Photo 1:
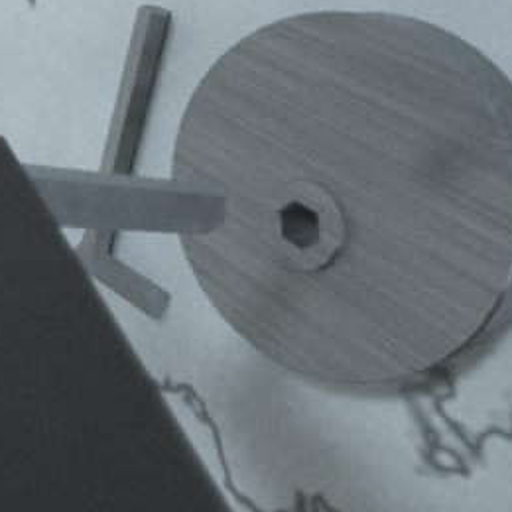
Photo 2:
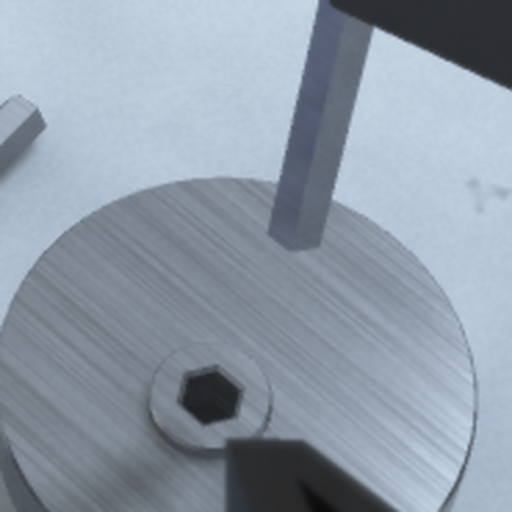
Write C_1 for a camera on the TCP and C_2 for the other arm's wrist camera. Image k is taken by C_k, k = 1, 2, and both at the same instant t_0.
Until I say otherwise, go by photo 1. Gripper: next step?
Tilt the held hex key's back end 9° down in the image and 3° away from the camera, pivoting on its leading end. Shift the held hex key 5.0 mm down in the image and 7.2 mm away from the camera. Then guide it straight in.
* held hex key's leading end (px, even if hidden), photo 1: (208,209)
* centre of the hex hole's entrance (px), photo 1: (297,226)
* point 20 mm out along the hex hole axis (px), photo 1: (217,244)
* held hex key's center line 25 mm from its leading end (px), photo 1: (75,198)
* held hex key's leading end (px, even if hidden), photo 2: (295,232)
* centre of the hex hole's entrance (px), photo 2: (210,395)
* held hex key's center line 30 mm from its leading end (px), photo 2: (341,37)
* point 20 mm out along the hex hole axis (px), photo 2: (223,308)
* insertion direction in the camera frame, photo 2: [-0.01, 0.56, 0.83]
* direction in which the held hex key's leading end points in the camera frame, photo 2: [-0.08, 0.68, 0.73]
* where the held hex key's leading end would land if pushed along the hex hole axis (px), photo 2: (271,362)
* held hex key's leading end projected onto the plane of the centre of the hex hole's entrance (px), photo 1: (330,186)
